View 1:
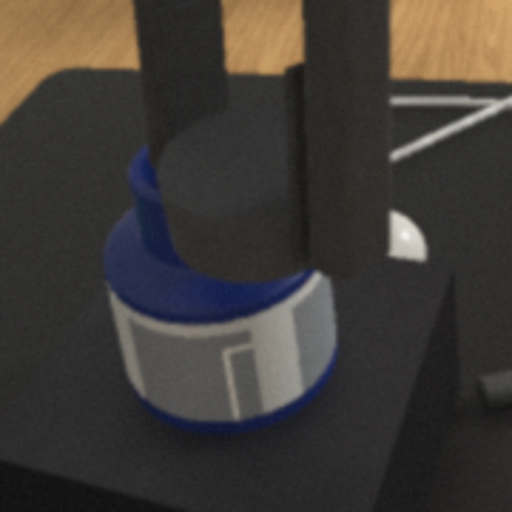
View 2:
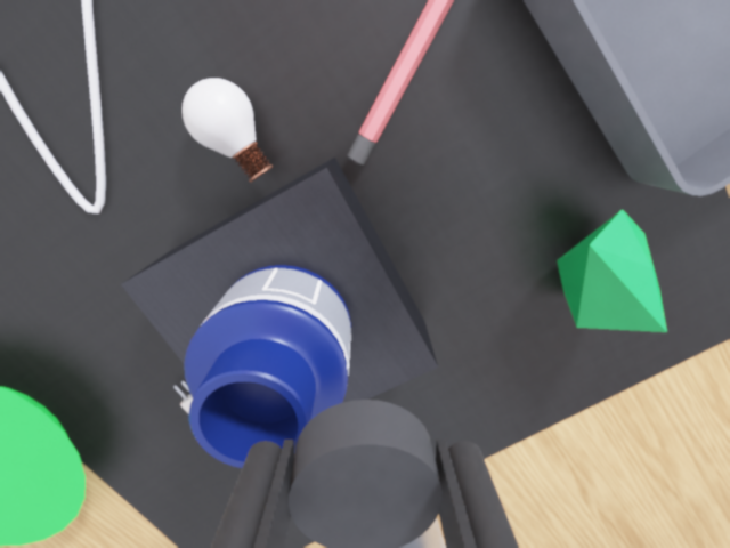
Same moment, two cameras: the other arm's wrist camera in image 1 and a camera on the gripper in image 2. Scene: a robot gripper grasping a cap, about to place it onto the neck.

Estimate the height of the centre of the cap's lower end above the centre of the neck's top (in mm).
3 mm
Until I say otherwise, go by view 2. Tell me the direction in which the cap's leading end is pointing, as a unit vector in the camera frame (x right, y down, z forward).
[-0.03, -0.39, 0.92]
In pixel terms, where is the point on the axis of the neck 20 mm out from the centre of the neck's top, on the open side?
(225,483)
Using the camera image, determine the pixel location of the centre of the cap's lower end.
(364,453)
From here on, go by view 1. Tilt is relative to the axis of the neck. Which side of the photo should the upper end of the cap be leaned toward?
The right.
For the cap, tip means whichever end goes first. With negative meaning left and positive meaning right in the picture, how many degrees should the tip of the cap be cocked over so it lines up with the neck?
-2°
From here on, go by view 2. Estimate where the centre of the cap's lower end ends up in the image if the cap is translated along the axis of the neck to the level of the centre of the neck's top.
(364,445)
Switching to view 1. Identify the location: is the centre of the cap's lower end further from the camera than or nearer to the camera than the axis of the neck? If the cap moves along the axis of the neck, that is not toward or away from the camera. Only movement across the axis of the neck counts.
nearer
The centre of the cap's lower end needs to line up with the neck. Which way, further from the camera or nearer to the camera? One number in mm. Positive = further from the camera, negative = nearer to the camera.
30
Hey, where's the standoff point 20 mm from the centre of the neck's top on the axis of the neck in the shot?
(186,82)
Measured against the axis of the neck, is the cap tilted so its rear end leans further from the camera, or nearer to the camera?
nearer
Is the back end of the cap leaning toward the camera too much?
Yes
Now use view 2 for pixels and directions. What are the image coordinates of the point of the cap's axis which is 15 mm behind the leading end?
(365,502)
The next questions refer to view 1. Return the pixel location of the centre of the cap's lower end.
(262,219)
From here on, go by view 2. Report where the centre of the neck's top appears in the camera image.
(248,423)
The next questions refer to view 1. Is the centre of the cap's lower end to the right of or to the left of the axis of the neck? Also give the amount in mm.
right, 11 mm
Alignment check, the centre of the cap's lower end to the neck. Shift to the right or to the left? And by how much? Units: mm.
left, 11 mm
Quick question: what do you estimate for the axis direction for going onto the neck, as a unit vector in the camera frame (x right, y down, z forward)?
[0.13, 0.90, 0.42]
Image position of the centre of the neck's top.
(199,160)
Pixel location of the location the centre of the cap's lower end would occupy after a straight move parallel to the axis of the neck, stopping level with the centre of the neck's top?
(263,231)
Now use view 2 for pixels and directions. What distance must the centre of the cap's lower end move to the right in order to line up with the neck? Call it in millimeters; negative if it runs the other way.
-32
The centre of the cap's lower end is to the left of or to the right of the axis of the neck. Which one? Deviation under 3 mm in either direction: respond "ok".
right
